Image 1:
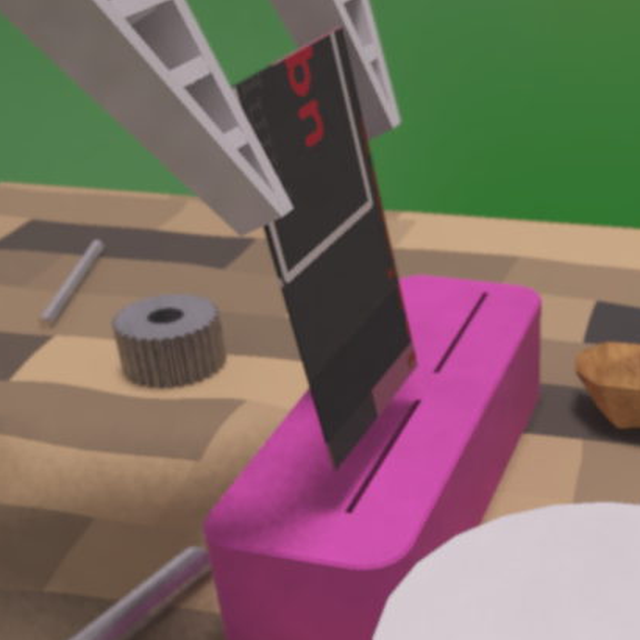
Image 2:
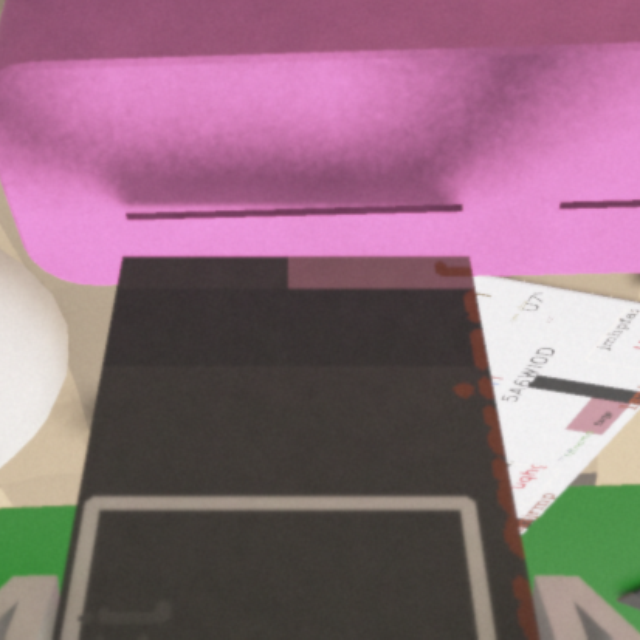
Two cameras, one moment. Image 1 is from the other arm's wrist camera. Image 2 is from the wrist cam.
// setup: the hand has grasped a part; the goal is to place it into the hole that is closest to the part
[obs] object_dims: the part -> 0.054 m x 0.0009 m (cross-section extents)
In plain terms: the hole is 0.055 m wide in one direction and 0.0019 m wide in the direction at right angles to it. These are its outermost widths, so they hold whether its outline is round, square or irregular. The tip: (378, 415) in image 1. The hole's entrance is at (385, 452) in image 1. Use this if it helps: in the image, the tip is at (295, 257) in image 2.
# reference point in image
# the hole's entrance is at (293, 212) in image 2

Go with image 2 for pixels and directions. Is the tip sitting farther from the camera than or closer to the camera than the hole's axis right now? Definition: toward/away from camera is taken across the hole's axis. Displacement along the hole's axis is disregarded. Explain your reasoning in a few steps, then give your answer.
Image 2: tip at (295, 257), hole at (293, 212)
Image 1: tip at (378, 415), hole at (385, 452)
Let g be the gap along the axis, d the offset away from image 2's camera, and s the offset to the right in image 2
s ≈ 0.5 mm
In image 2 it looks 7.0 mm out along the axis: 0.75 g + 0.67 d = 7.0
In image 1 it looks 9.5 mm out along the axis: 0.84 g - 0.23 d + 0.49 s = 9.5
Solving: g = 10.6 mm, d = -1.4 mm
Answer: Closer
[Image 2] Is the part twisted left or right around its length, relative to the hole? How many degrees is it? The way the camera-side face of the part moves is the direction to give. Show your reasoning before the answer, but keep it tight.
Across its tip, its midline runs from (131, 257) to (460, 257)
Matched to the hole, that would run from (132, 263) to (460, 251)
So it's rolled about 3° right
Answer: Right, 3°
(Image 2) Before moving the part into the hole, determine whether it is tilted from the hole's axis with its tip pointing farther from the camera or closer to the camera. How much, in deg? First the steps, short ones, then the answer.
If it were straight, the part would be seen about 50° from end-on
It's seen about 41° from end-on
Its rear end leans 50 - 41 = 9° closer to the camera, so its tip points farther from the camera
Answer: Farther, 9°
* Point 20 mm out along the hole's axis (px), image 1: (380, 384)
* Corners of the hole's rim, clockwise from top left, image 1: (415, 400), (421, 400), (352, 512), (344, 511)
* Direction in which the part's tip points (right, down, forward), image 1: [0.17, 0.81, 0.56]
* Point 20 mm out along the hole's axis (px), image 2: (292, 310)
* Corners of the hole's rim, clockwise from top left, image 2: (127, 212), (460, 204), (459, 212), (129, 220)
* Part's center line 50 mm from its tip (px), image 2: (295, 526)
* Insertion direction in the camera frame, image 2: [0.01, -0.75, 0.66]
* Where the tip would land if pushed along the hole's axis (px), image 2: (296, 206)
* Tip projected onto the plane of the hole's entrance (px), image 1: (381, 450)
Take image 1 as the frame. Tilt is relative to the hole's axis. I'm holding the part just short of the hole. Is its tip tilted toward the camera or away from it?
Toward the camera.
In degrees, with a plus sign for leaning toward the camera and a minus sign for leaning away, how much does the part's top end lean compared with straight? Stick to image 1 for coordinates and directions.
-4°
